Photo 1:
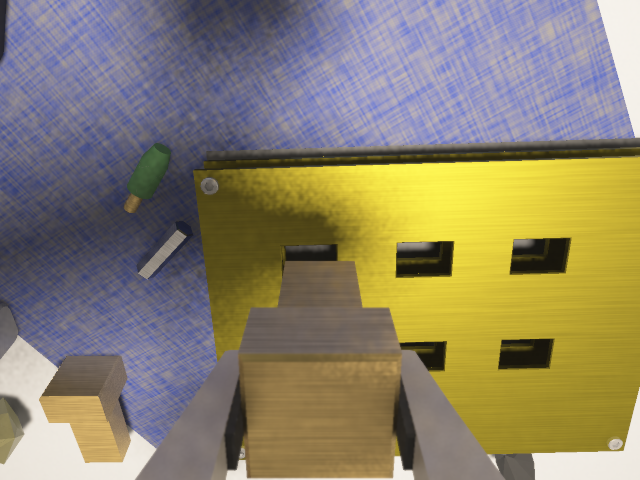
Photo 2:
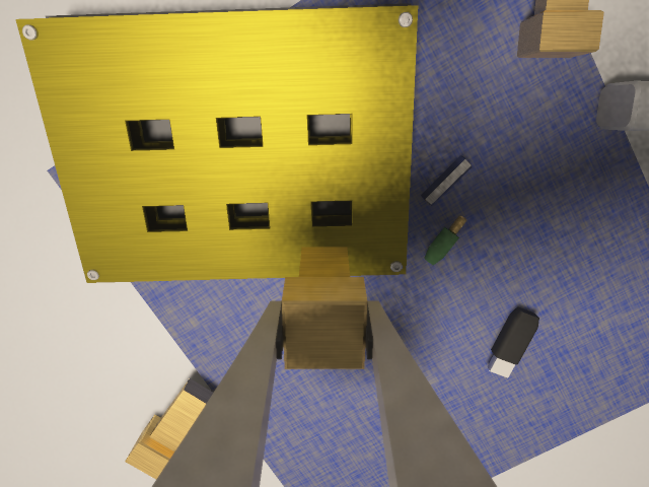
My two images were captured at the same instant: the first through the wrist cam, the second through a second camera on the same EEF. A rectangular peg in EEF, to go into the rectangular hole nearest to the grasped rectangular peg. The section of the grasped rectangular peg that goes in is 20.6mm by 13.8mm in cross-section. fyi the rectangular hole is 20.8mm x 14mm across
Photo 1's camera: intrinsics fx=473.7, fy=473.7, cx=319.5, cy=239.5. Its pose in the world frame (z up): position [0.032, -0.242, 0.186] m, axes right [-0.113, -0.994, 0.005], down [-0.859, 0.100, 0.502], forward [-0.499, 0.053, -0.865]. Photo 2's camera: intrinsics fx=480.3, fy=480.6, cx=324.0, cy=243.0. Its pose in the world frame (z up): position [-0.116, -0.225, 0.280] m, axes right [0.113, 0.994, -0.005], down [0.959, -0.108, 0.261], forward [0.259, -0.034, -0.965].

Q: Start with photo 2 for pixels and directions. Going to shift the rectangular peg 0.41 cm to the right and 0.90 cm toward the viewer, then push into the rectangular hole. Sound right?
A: Yes. It's already straight, so go ahead.
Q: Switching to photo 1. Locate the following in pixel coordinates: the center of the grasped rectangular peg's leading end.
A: (319, 282)
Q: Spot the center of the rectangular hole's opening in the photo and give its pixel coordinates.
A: (309, 263)
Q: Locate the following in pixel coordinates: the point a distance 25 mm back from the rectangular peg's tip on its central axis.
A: (319, 325)
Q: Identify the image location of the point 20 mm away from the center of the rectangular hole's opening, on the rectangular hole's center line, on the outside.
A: (308, 286)
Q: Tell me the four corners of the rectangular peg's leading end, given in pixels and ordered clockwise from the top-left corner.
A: (285, 261), (354, 261), (353, 302), (286, 302)
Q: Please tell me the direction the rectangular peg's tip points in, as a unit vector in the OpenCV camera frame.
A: [0.00, -0.35, 0.94]
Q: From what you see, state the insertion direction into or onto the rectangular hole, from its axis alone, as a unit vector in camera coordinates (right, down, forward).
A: [0.00, -0.35, 0.94]
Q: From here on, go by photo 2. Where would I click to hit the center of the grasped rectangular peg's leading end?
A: (324, 260)
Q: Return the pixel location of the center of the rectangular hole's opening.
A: (332, 214)
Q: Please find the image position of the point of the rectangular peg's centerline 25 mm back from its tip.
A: (324, 287)
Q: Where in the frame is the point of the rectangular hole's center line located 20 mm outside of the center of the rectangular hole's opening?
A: (332, 229)
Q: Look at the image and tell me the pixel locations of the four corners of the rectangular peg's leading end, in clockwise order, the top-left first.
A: (301, 247), (347, 247), (346, 273), (302, 273)
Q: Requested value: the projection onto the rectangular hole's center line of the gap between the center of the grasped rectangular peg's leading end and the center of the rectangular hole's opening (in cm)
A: 3.56
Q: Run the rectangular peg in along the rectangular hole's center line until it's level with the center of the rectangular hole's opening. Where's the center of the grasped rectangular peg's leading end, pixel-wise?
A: (324, 230)
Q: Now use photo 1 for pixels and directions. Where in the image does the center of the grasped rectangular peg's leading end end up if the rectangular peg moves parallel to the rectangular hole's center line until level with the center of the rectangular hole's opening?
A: (319, 240)
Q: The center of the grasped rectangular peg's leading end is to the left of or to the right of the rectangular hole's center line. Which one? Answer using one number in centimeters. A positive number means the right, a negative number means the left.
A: +0.37
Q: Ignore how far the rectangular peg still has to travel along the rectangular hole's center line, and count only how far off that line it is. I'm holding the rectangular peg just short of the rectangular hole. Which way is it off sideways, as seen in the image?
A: Right.
